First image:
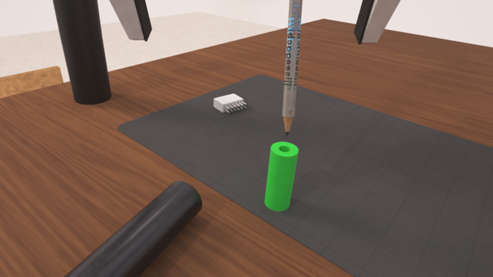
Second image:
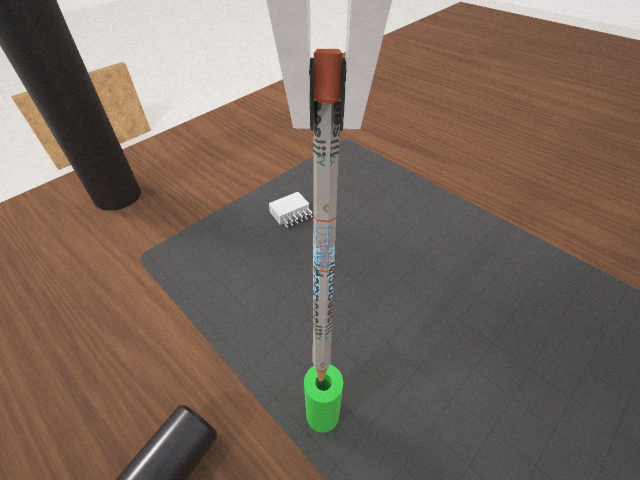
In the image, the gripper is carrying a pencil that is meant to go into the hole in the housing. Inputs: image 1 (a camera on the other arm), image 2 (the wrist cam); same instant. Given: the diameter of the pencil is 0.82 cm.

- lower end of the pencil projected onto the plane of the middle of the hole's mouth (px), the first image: (284,153)
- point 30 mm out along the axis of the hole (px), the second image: (324,356)
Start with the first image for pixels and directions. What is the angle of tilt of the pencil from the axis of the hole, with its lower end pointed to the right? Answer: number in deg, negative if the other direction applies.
+4
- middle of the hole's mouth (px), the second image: (323,382)
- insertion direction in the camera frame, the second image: [0.00, 0.68, 0.73]
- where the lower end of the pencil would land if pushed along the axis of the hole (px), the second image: (320,395)
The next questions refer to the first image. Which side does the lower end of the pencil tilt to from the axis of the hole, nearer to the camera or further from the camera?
nearer
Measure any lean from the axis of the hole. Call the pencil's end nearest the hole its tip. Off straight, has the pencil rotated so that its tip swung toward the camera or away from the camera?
Toward the camera
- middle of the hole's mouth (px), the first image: (284,148)
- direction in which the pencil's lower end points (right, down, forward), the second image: [-0.01, 0.87, 0.49]
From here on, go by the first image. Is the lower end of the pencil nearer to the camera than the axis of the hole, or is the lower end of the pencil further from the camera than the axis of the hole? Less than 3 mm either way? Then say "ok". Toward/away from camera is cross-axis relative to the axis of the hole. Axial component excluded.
nearer
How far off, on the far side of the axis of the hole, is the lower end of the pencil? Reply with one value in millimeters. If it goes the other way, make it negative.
-7
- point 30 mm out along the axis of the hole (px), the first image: (289,111)
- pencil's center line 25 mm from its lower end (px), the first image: (289,99)
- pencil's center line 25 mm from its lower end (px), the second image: (321,345)
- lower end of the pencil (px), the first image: (287,136)
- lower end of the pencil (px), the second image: (321,384)
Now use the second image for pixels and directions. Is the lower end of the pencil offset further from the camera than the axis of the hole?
no
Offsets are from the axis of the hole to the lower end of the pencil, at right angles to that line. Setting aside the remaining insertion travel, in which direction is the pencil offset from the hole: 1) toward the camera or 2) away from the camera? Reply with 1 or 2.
1
